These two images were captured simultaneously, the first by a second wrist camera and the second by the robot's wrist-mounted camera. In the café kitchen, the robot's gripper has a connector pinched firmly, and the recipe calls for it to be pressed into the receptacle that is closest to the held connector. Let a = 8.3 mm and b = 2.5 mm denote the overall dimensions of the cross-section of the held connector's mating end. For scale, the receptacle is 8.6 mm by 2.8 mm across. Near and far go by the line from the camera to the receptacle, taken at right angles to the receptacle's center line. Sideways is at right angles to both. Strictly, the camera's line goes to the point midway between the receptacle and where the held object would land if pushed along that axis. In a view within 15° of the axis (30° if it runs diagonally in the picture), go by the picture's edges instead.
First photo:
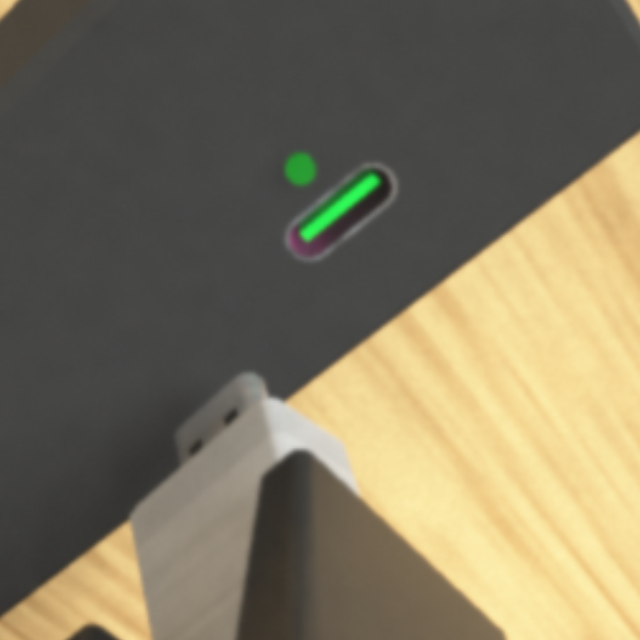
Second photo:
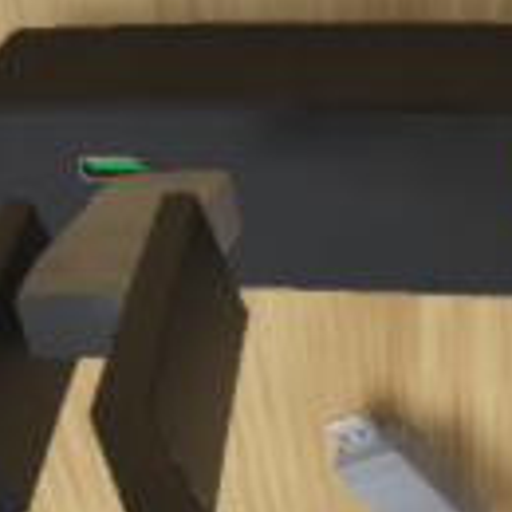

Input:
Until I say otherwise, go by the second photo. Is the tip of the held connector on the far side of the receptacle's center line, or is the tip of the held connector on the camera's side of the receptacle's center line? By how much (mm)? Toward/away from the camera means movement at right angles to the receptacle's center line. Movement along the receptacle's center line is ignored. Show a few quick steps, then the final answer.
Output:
The second photo: leading end at (200, 177), receptacle at (110, 169)
The first photo: leading end at (218, 409), receptacle at (340, 213)
Let g be the gap along the axis, d the offset away from the second photo's camera, and s the offset to the right in the second photo
s ≈ 10.1 mm
In the second photo it looks -4.6 mm out along the axis: 0.69 g + 0.72 d - 0.03 s = -4.6
In the first photo it looks 12.1 mm out along the axis: 0.44 g - 0.9 d - 0.05 s = 12.1
Solving: g = 5.6 mm, d = -11.3 mm
Answer: 11.3 mm to the camera's side
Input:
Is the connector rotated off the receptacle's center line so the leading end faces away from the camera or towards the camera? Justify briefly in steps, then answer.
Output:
Leading end at (200, 177)
30 mm back along its center line: (93, 307)
If it were straight, that would be at (113, 361)
The difference has a component of 32.6 px towards the camera
At about 6.61 px/mm, that's 32.6 / 6.61 = 4.9 mm
Its tail end leans asin(4.9 / 30) = 9° that way, so its leading end points away from the camera
Answer: Away
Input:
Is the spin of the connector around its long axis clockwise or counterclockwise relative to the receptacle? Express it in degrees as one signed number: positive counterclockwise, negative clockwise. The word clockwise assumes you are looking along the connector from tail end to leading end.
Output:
4
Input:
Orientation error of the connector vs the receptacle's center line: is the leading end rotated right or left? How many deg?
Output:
8° right
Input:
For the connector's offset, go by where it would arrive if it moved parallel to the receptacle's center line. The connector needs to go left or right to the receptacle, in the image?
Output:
Left
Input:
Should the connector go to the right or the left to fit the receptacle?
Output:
It should go to the left.
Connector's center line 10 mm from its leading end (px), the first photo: (243, 509)
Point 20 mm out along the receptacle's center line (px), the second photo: (50, 276)
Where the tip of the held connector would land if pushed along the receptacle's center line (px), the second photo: (215, 148)
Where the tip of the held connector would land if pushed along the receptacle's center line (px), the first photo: (218, 365)
